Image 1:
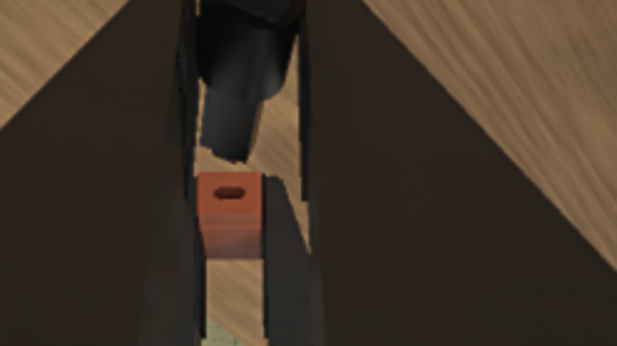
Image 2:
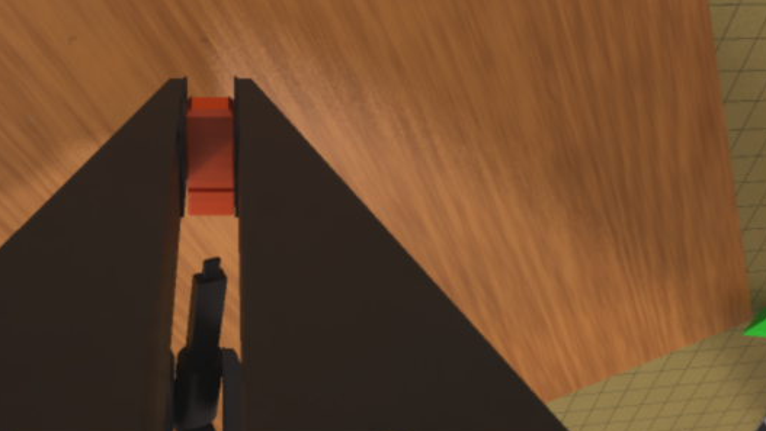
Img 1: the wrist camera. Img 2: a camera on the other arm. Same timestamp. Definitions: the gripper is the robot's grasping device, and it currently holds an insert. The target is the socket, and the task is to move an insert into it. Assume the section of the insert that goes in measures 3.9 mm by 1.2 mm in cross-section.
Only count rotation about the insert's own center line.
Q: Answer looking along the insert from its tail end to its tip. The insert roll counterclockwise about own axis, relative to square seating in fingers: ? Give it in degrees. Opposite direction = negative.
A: -23

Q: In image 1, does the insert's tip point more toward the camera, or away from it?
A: Away
